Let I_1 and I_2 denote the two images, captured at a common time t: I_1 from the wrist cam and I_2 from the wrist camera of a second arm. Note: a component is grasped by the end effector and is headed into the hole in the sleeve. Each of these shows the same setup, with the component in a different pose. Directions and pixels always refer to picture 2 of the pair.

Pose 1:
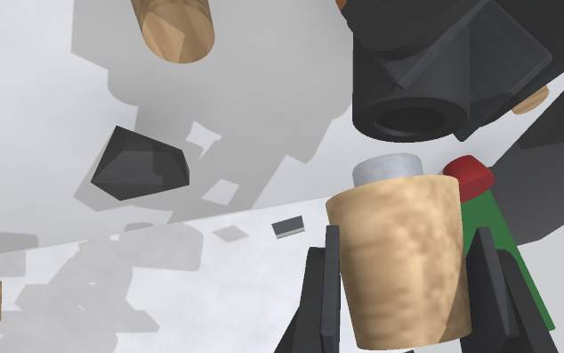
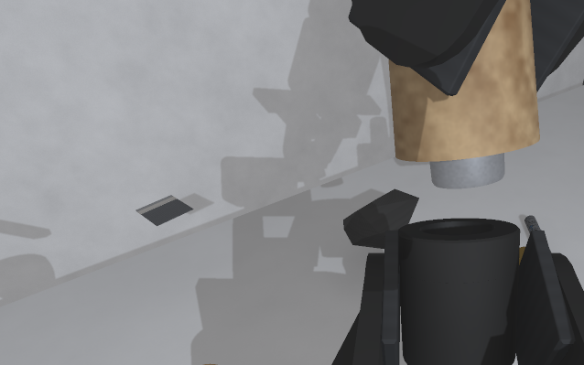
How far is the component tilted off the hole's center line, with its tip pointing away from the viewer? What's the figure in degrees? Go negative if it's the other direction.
8
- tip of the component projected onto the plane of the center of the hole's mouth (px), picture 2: x=468, y=223

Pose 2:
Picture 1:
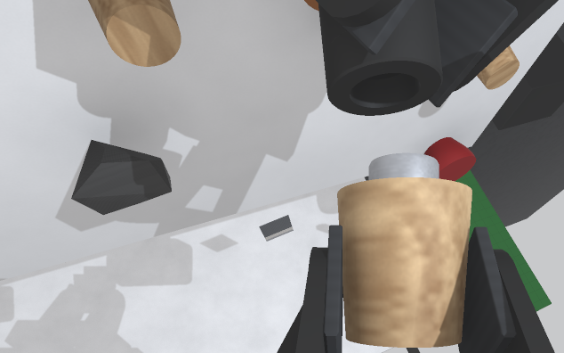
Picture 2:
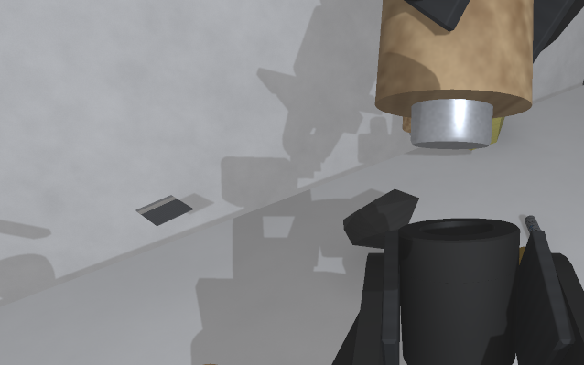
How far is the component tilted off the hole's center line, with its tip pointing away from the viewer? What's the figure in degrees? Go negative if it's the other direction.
-5
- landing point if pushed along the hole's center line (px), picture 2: x=451, y=229

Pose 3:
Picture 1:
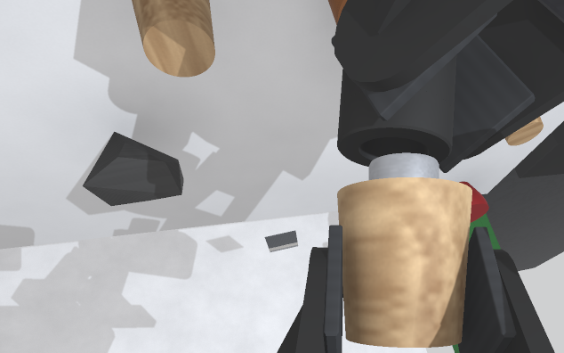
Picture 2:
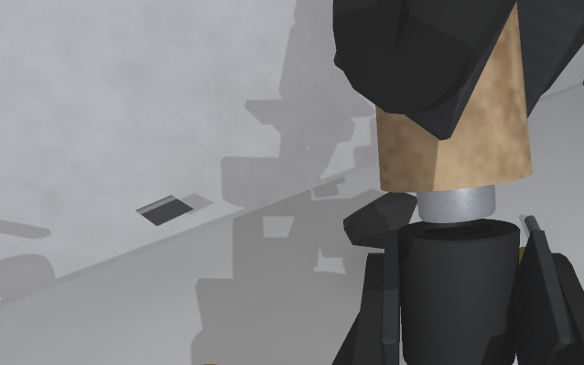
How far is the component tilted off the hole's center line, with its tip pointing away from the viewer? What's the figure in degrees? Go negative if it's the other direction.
2
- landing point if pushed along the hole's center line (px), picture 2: x=457, y=230

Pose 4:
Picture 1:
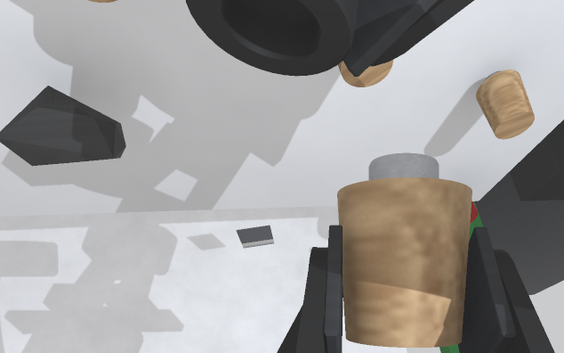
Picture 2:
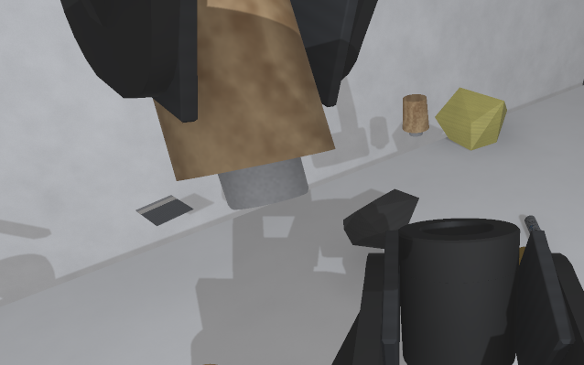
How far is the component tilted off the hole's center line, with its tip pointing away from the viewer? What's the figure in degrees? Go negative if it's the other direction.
2
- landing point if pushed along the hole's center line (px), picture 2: x=276, y=239

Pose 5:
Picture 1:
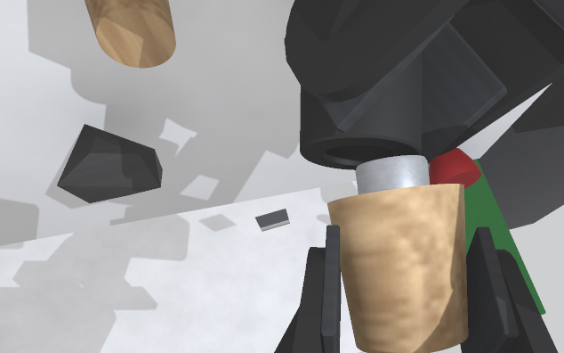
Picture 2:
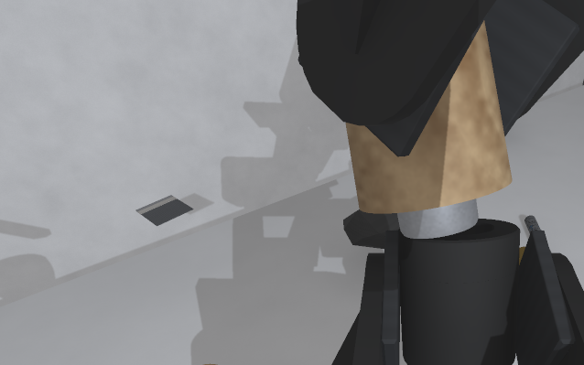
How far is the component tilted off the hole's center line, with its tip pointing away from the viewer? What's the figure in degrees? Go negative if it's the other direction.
5
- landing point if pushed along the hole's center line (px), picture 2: x=439, y=233

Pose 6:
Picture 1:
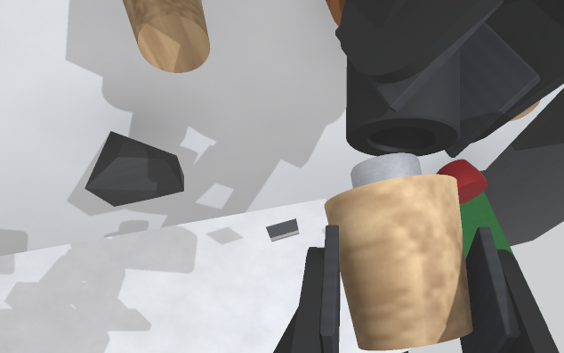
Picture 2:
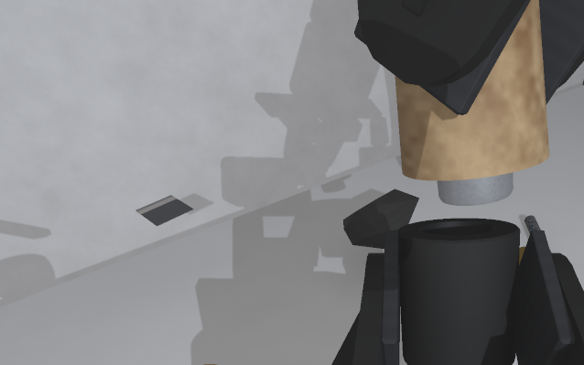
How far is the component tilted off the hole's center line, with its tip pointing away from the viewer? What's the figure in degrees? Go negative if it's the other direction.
9
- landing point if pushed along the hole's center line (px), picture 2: x=475, y=225
